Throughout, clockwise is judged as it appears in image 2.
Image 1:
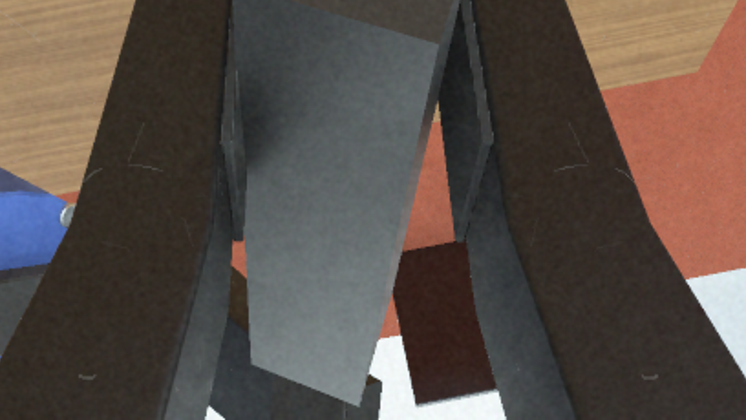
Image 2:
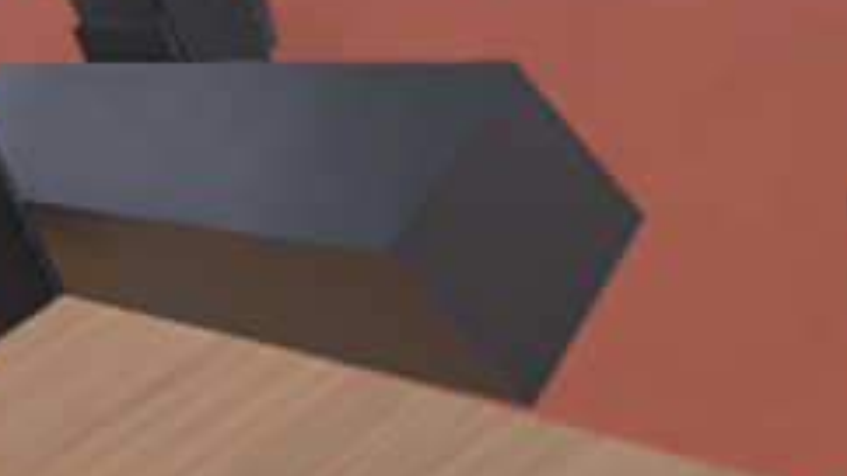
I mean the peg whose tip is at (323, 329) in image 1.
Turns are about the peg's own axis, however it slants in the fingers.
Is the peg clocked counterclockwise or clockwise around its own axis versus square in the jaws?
counterclockwise
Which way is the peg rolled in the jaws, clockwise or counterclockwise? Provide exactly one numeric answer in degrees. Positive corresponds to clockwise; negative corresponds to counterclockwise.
-20
